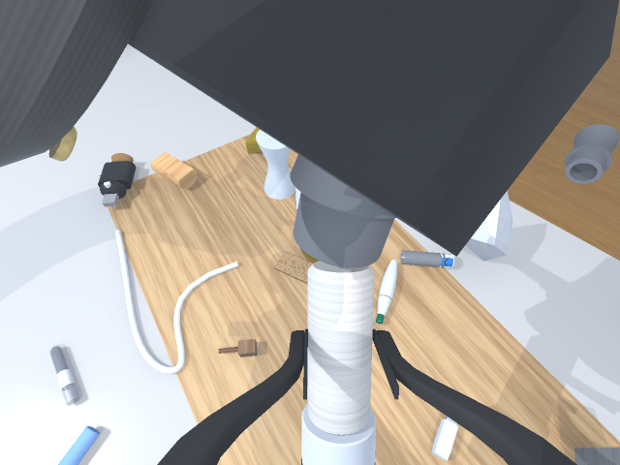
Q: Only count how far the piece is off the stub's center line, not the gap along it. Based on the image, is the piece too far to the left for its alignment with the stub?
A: Yes
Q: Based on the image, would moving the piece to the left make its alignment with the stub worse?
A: Yes
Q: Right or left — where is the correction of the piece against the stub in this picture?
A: Right
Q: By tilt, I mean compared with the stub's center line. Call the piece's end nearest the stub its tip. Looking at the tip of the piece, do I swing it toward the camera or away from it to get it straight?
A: Toward
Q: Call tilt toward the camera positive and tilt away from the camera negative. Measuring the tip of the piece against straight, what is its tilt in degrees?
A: -22°
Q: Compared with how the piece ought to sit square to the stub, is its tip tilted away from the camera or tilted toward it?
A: Away from the camera
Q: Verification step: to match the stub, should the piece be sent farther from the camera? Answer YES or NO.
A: NO
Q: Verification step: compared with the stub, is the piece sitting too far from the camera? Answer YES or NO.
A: YES
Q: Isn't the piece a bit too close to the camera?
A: No
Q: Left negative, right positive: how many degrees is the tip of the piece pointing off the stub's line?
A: -13°
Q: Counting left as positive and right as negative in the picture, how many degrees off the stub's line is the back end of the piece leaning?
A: -13°
